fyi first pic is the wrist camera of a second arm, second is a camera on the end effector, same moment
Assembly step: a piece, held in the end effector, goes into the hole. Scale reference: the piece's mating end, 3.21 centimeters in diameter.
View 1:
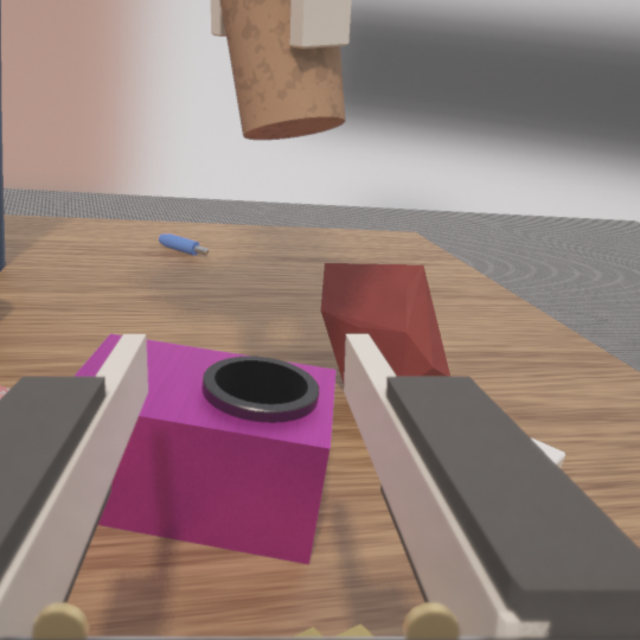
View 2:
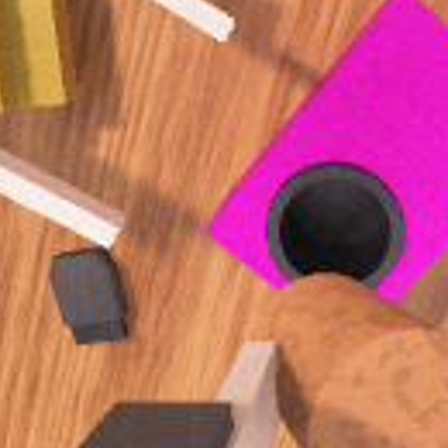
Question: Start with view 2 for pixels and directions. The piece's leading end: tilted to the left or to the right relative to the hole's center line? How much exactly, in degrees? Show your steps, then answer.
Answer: Leading end at (320, 344)
30 mm back along its center line: (374, 396)
If it were straight, that would be at (312, 407)
The difference has a component of 60.6 px to the right
At about 5.55 px/mm, that's 60.6 / 5.55 = 10.9 mm
Its rear end leans asin(10.9 / 30) = 21° that way, so its leading end points to the left
Answer: Left, 21°
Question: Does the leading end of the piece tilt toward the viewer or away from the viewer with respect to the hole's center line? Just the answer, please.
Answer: Away
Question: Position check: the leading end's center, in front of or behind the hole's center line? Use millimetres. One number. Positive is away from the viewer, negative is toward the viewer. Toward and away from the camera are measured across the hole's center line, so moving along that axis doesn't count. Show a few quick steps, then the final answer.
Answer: View 2: leading end at (320, 344), hole at (335, 234)
View 1: leading end at (293, 129), hole at (261, 381)
Let g be the gap along the axis, d the offset away from view 2's camera, and s the offset to the right in view 2
s ≈ 0.0 mm
In view 2 it looks 23.0 mm out along the axis: 0.27 g + 0.96 d = 23.0
In view 1 it looks 74.9 mm out along the axis: 0.89 g + 0.22 d + 0.4 s = 74.9
Solving: g = 84.1 mm, d = 0.3 mm
Answer: 0.3
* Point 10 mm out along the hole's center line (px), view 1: (264, 354)
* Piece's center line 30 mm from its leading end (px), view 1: (281, 24)
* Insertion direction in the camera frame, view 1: [-0.10, 0.91, 0.40]
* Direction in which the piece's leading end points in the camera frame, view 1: [0.13, 0.99, 0.11]
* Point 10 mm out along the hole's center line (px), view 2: (333, 243)
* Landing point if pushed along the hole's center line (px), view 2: (335, 234)
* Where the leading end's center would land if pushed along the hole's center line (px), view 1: (261, 381)
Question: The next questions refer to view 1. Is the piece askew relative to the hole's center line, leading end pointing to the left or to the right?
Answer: Right
